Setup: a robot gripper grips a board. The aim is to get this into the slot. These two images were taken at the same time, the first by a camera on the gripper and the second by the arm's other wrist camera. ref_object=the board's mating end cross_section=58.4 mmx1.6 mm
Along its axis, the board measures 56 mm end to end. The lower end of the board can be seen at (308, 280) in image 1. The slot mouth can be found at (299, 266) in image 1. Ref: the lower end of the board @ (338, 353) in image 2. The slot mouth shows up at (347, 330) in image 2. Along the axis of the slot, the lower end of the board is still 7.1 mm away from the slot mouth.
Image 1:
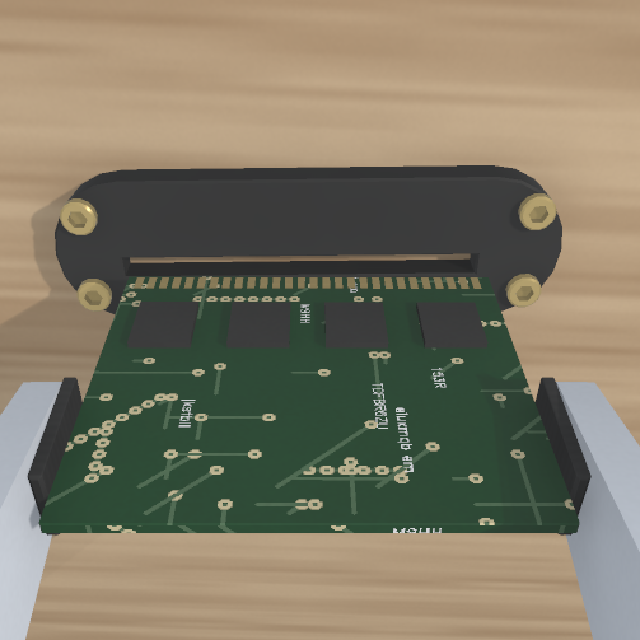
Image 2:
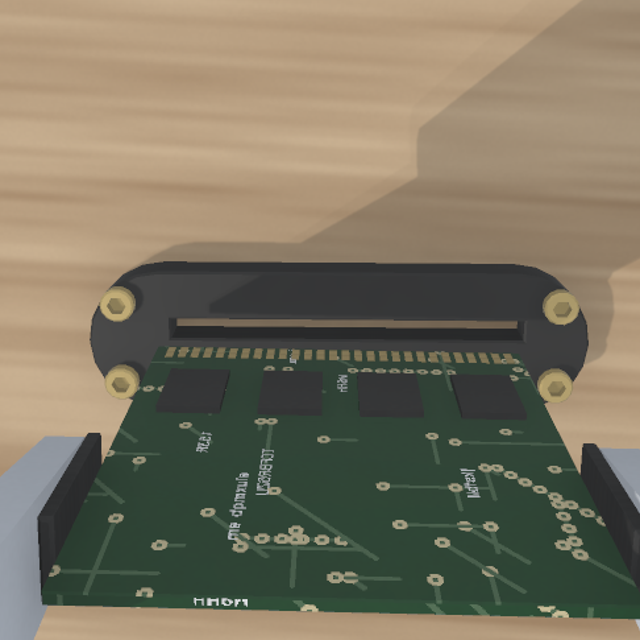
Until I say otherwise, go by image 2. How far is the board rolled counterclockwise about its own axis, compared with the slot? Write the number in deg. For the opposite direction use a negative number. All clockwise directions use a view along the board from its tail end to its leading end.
-1
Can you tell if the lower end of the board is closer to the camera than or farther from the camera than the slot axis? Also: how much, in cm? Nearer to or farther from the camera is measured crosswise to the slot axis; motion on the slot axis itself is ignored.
0.1 cm farther
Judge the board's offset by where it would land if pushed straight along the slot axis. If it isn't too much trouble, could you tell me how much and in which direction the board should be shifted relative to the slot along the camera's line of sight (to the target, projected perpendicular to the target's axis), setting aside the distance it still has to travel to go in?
1 mm toward the camera
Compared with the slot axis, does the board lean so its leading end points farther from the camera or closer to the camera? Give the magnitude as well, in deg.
0°
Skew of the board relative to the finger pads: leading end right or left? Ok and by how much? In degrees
0°
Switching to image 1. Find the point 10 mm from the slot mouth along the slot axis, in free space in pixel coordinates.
(298, 295)
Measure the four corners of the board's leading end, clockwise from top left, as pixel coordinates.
(134, 276), (482, 276), (481, 285), (135, 285)
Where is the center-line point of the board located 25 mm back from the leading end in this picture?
(308, 367)
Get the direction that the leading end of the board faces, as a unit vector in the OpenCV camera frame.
[0.00, -0.62, 0.78]
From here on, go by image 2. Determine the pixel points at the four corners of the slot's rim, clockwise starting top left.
(170, 319), (525, 322), (523, 341), (171, 338)
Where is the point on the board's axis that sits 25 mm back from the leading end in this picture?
(339, 435)
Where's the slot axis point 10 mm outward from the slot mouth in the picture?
(348, 356)
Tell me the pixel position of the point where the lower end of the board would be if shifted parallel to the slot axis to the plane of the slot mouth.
(337, 335)
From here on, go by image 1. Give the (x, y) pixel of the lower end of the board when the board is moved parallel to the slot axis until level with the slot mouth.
(308, 260)
